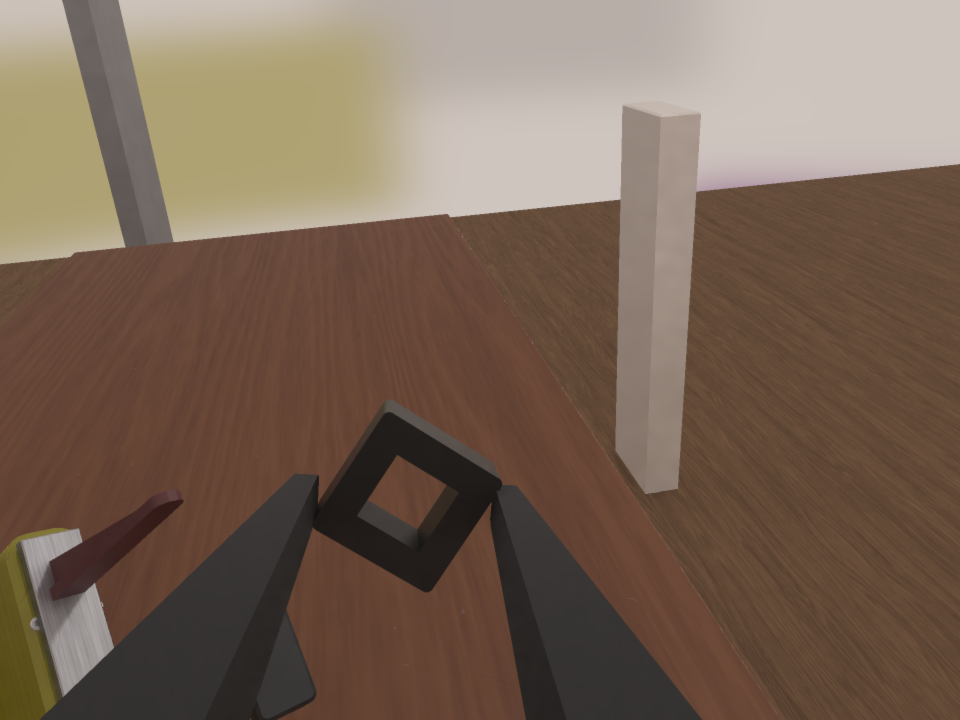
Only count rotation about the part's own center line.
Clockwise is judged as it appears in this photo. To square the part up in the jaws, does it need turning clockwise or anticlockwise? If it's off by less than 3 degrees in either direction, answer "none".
anticlockwise
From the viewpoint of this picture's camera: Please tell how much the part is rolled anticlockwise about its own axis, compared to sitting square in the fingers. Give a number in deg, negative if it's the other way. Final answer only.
-29
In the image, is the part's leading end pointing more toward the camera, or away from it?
away
